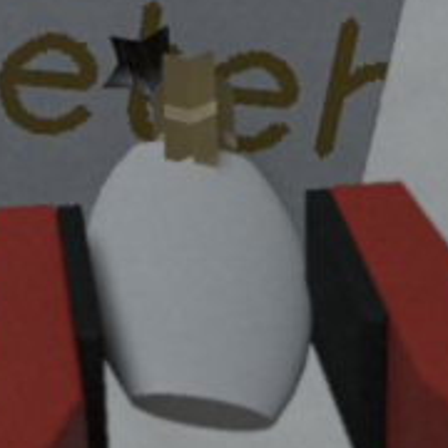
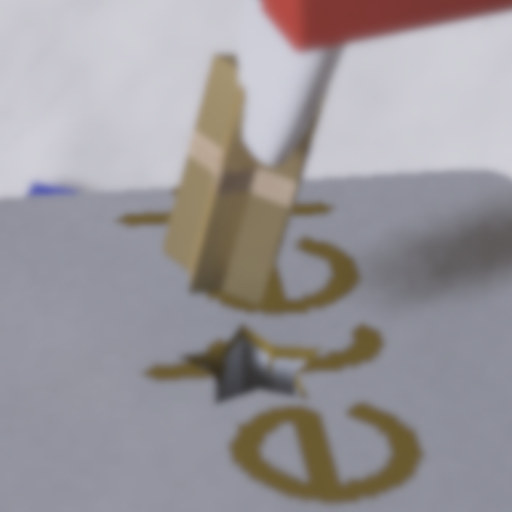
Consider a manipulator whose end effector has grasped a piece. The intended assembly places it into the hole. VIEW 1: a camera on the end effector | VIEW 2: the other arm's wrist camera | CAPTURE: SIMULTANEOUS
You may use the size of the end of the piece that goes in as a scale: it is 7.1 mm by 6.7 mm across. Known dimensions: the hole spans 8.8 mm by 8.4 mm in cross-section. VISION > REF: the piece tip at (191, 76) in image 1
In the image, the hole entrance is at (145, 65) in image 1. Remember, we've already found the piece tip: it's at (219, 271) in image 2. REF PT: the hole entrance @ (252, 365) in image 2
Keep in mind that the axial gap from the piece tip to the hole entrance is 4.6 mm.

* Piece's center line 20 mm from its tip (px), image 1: (196, 232)
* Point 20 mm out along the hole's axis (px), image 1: (172, 174)
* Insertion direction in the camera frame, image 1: [0.03, -0.41, 0.91]
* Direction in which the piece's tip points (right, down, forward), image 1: [0.12, -0.59, 0.80]
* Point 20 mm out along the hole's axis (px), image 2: (255, 67)
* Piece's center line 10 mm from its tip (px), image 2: (258, 133)
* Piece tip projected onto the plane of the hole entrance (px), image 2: (219, 335)
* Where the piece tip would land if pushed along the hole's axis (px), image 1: (184, 53)
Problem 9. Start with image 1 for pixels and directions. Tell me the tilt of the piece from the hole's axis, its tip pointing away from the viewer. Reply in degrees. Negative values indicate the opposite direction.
-10
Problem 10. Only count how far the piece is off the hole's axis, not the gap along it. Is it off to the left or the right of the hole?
right
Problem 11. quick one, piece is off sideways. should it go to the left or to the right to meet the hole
to the left
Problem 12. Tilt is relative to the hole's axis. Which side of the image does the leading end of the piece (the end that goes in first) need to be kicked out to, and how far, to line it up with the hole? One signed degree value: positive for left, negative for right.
9°
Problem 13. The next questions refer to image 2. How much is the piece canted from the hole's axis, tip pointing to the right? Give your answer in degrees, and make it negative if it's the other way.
-13
